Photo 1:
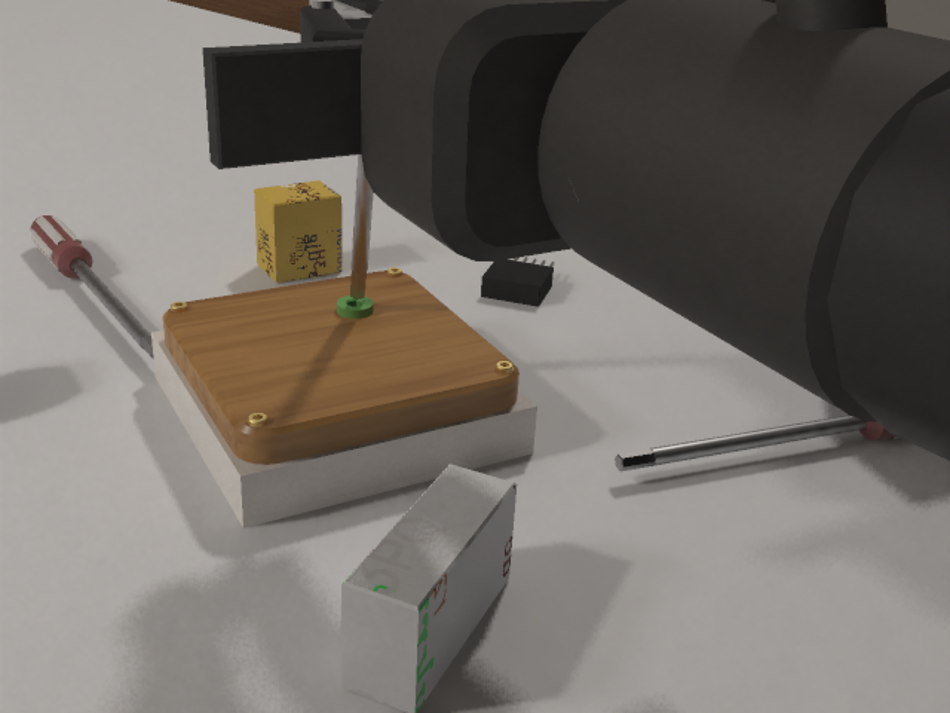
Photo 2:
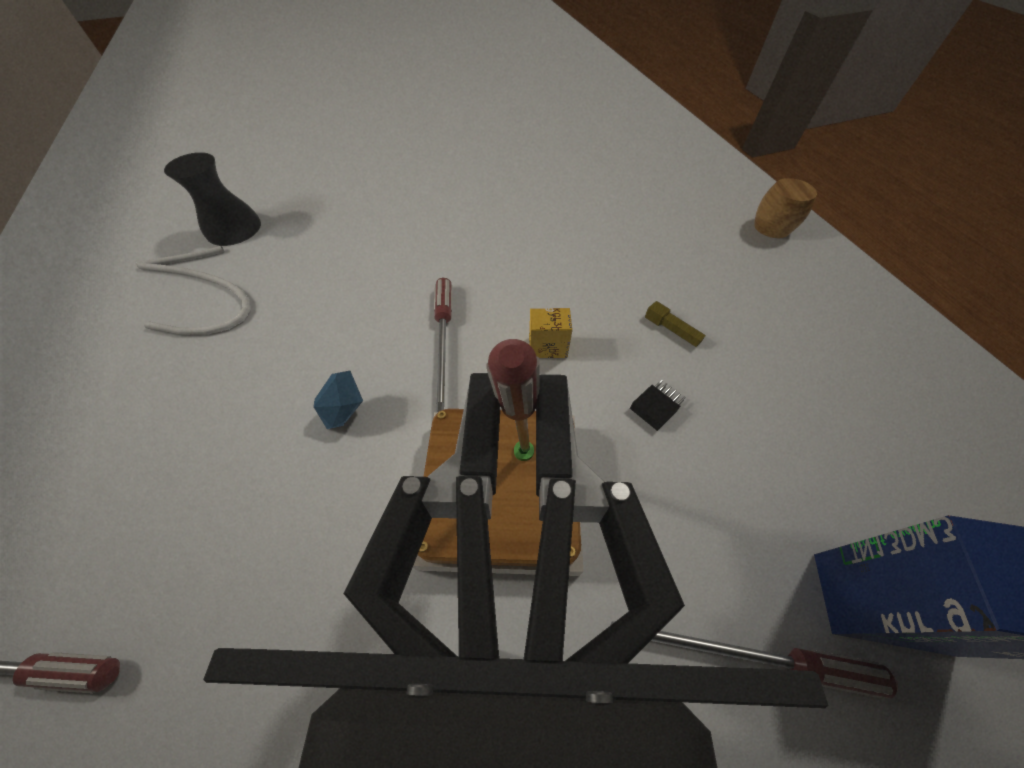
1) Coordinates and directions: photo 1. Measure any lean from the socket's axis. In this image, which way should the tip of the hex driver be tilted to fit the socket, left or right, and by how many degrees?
Right, 3 degrees
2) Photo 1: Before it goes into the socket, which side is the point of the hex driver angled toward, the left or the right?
It's angled toward the left.
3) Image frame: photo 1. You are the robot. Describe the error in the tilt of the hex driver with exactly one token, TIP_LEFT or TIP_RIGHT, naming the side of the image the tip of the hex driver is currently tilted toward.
TIP_LEFT
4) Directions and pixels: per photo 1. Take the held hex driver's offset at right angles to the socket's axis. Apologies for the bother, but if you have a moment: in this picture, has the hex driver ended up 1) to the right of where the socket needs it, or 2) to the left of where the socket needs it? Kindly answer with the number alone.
1
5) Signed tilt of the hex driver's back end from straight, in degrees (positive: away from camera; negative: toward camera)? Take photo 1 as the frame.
-13°
